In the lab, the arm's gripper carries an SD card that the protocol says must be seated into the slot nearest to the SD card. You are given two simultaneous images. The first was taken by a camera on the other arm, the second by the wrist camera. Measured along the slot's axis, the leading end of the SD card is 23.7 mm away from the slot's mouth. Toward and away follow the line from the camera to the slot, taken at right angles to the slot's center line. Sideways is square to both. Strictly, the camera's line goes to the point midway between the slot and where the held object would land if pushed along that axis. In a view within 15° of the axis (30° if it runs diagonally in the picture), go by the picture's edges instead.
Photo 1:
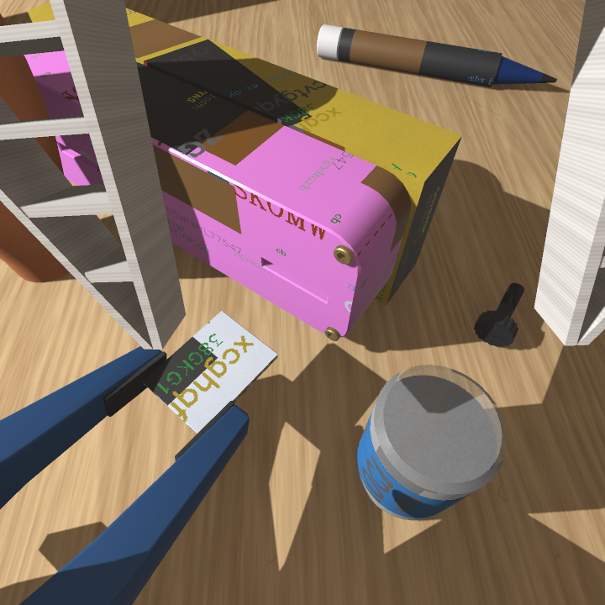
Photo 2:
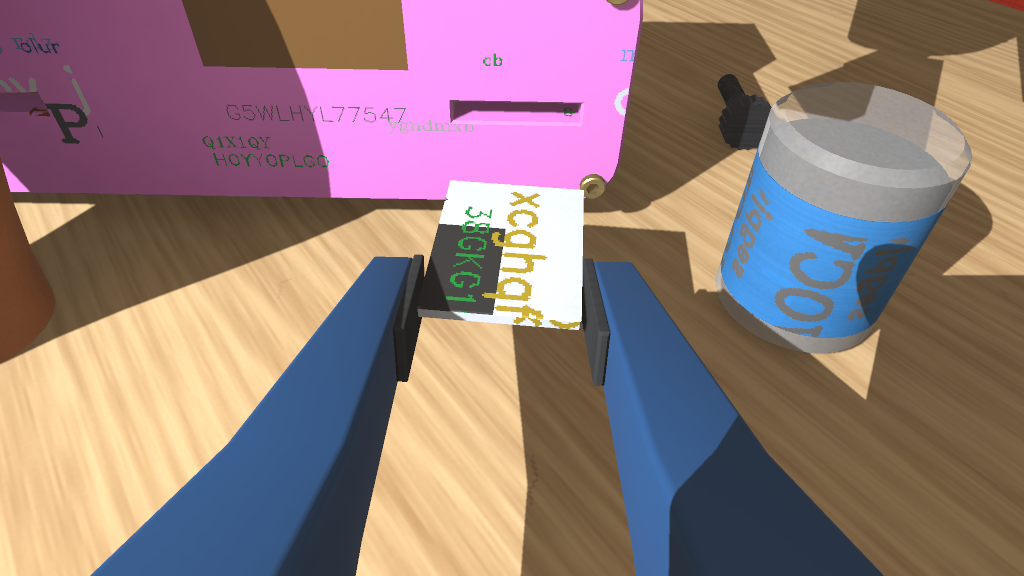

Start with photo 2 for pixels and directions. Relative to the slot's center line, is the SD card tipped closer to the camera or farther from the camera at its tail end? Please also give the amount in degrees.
0.1° farther
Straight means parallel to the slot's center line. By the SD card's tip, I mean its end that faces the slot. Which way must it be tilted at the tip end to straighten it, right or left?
left
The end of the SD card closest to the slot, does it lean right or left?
It leans right.
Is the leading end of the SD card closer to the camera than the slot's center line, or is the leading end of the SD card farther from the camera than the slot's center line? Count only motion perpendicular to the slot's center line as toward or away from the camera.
Farther
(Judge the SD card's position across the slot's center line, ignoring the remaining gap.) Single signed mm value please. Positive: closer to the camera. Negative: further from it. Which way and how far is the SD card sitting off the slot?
-1.8
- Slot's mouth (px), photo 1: (293, 280)
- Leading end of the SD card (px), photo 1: (249, 333)
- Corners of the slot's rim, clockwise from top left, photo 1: (262, 258), (326, 295), (326, 302), (263, 266)
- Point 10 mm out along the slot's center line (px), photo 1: (275, 300)
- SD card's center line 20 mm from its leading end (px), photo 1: (202, 378)
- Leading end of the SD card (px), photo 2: (516, 189)
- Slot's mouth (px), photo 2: (516, 113)
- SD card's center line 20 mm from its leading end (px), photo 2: (506, 263)
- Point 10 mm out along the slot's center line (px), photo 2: (516, 139)
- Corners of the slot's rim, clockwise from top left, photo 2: (452, 102), (581, 105), (579, 123), (453, 121)
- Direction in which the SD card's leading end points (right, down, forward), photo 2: [0.09, -0.70, 0.71]
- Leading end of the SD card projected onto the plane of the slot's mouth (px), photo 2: (516, 121)
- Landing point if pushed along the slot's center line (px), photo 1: (293, 283)
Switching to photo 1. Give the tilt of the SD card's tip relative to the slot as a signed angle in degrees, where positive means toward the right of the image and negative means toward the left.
+4.3°
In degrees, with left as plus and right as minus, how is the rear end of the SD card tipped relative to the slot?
+4.3°
